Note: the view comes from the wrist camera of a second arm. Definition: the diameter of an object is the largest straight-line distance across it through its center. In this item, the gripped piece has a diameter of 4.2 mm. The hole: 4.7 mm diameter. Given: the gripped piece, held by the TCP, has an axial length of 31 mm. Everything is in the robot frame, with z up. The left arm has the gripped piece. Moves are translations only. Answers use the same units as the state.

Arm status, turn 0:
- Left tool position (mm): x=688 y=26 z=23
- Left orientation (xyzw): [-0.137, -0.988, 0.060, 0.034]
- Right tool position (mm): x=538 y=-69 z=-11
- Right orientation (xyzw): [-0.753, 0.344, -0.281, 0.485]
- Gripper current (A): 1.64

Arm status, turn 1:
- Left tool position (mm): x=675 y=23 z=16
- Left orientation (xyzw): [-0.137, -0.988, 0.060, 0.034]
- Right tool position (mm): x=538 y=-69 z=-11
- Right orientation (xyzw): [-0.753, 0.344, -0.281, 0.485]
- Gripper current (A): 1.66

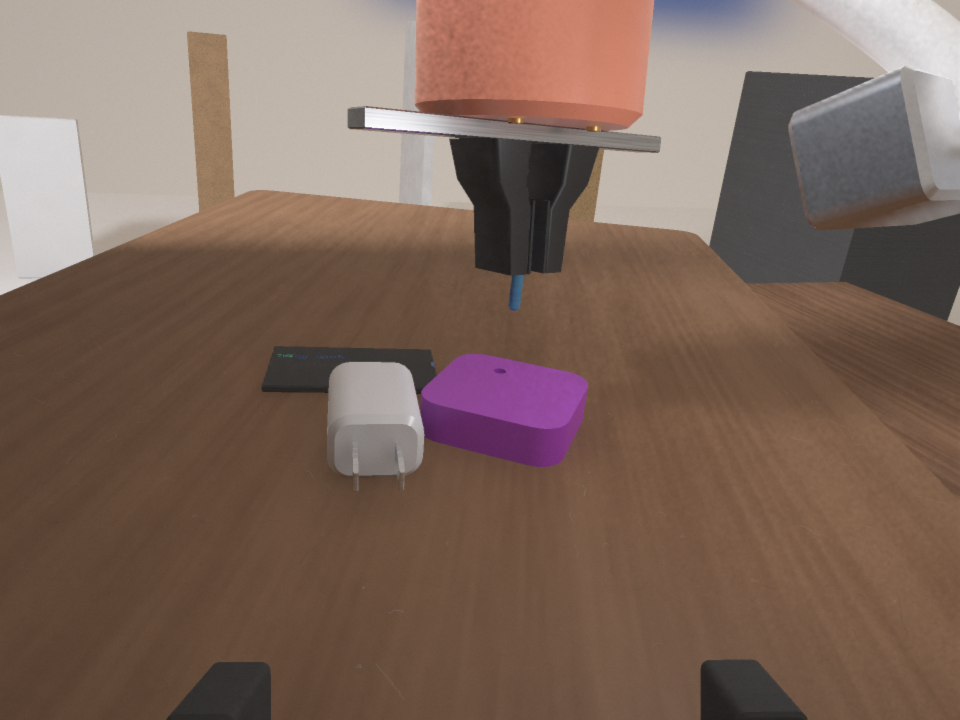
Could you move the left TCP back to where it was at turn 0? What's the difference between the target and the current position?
x=13 y=3 z=7
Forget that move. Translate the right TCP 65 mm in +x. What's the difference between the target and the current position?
x=65 y=0 z=0
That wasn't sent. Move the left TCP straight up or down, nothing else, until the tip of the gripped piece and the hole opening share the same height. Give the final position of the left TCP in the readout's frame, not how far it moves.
x=675 y=23 z=-8
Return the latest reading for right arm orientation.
[-0.753, 0.344, -0.281, 0.485]
